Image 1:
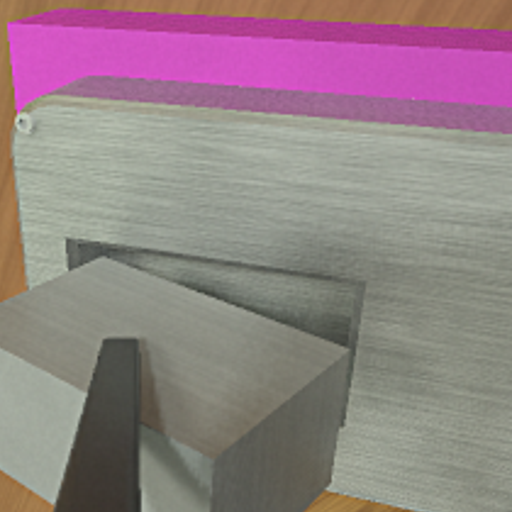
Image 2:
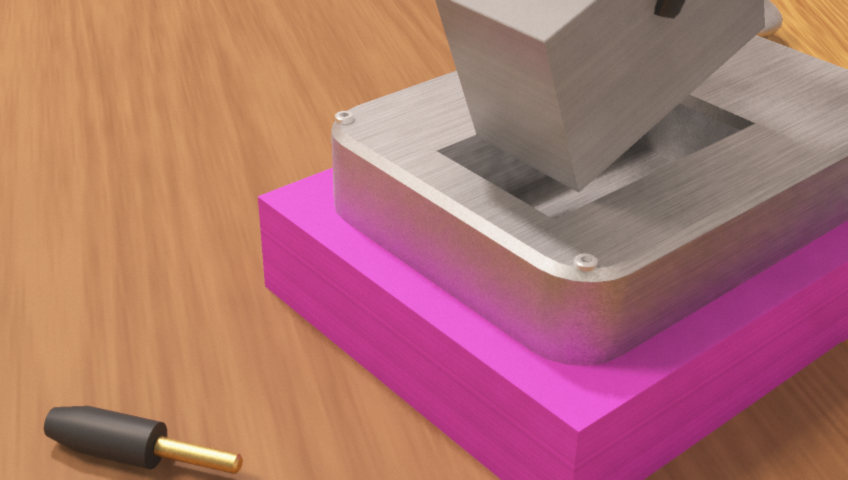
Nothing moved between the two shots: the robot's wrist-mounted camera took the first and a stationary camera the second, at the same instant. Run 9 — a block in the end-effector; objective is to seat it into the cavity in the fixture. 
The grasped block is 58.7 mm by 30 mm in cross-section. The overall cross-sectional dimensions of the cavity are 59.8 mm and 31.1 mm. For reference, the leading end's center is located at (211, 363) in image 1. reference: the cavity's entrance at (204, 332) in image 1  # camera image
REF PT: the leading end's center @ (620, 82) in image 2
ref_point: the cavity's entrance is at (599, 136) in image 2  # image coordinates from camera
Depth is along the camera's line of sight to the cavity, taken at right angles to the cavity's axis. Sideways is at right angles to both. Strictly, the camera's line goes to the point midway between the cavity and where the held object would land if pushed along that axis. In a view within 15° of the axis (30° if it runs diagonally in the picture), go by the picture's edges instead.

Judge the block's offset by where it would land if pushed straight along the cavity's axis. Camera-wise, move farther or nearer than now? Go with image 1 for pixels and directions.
Farther
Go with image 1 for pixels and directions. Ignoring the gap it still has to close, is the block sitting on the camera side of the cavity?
Yes
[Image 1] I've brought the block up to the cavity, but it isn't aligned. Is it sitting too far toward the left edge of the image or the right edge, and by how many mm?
The right edge, 4.5 mm
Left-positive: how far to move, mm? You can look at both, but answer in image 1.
4.5 mm
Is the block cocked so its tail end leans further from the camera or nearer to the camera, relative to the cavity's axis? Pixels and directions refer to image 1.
further
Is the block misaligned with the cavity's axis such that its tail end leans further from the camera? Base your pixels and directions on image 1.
yes
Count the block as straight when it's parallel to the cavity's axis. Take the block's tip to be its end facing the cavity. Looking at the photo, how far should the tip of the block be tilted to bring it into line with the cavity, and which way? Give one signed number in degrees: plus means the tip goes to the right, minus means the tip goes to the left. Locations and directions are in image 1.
-18°
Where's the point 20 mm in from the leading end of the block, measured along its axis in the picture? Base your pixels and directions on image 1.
(144, 408)
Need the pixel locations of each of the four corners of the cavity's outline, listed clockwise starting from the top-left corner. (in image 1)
(74, 246), (354, 289), (335, 419), (83, 368)
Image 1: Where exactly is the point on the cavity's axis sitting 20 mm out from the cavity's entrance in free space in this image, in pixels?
(173, 381)
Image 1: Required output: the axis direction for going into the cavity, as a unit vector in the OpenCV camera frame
[0.34, -0.50, 0.79]
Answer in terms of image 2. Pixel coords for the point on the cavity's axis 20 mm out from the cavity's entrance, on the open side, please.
(609, 51)
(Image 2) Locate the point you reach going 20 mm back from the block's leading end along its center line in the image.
(607, 7)
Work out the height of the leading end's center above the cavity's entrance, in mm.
11.4 mm
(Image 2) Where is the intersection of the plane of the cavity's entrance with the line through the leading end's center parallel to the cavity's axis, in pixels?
(615, 129)
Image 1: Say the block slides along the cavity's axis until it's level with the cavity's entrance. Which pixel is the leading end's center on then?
(227, 336)
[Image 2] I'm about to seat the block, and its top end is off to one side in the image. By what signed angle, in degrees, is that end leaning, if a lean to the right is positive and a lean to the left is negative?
-13°
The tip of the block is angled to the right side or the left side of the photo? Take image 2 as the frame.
It is angled to the right side.
